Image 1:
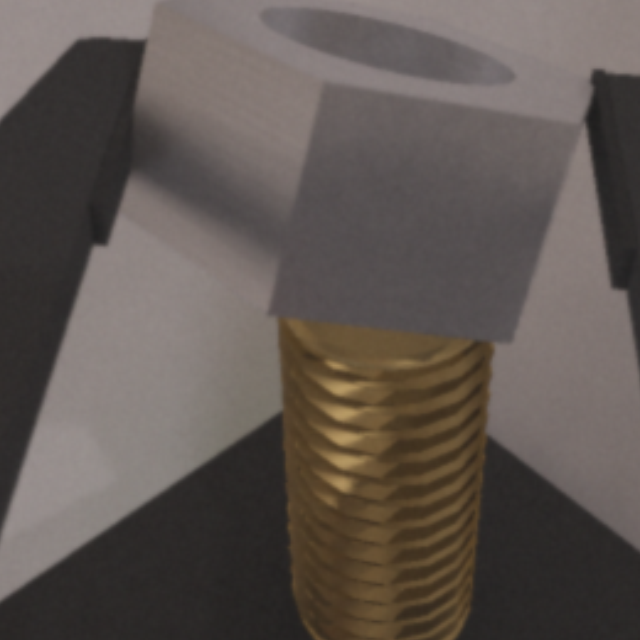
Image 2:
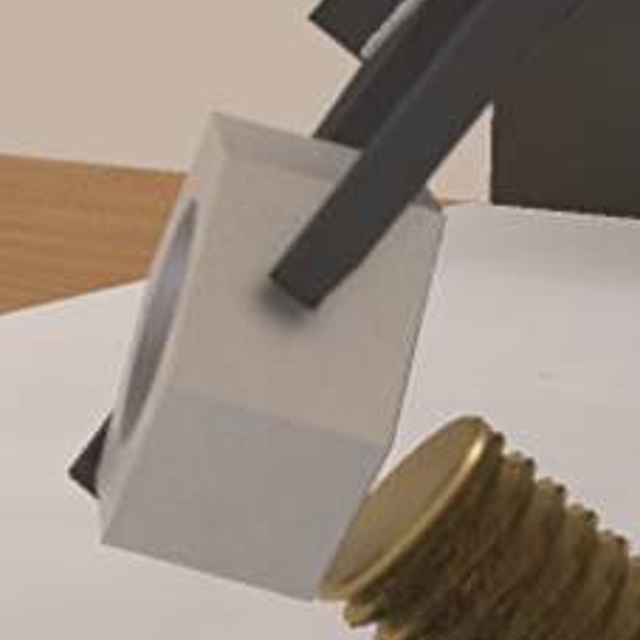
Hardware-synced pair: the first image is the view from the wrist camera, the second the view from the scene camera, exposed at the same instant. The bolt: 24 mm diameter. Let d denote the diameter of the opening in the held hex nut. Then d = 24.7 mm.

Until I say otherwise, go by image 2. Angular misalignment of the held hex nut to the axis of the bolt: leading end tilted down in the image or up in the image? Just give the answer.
up
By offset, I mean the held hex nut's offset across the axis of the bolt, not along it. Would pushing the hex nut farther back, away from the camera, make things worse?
No
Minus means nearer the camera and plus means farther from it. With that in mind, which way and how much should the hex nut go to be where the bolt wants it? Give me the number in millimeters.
+1.1 mm
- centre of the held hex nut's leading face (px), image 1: (335, 242)
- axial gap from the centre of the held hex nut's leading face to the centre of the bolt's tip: 9.8 mm
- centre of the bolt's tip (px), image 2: (392, 502)
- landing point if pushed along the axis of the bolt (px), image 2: (444, 448)
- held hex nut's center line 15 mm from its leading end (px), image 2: (212, 338)
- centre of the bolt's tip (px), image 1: (386, 281)
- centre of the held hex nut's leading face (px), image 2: (366, 381)
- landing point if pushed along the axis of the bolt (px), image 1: (337, 313)
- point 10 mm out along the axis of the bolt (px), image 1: (387, 208)
